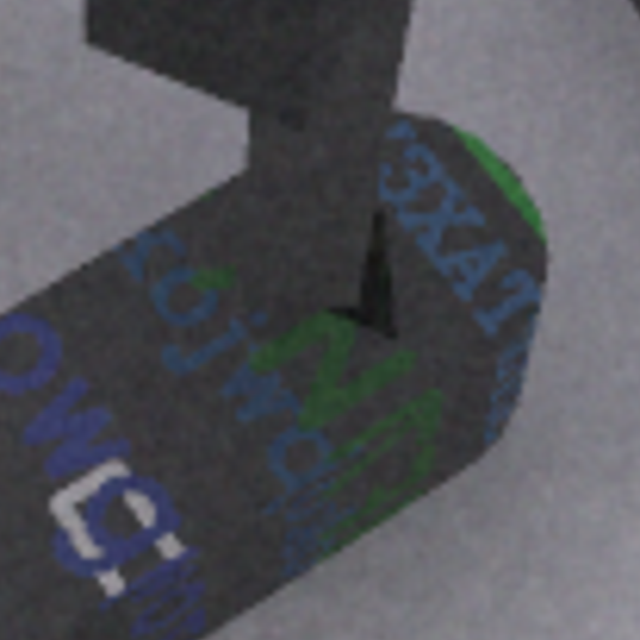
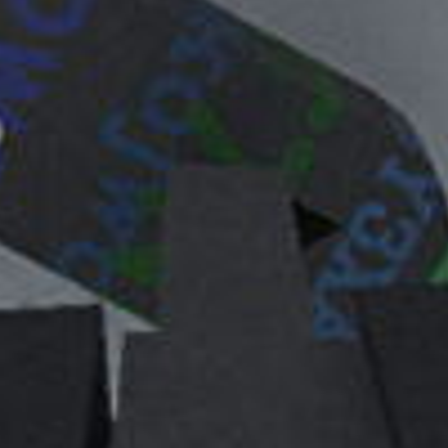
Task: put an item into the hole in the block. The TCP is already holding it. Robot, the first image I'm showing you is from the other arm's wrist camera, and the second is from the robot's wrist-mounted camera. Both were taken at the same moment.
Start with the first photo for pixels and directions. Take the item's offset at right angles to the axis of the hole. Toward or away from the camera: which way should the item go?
Away from the camera
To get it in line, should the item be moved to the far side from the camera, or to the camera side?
To the far side from the camera, 1.7 mm.
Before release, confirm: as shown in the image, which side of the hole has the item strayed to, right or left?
Left
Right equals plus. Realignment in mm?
4.3 mm
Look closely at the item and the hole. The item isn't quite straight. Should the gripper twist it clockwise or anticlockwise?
clockwise
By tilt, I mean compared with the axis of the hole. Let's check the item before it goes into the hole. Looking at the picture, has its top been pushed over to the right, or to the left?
Right
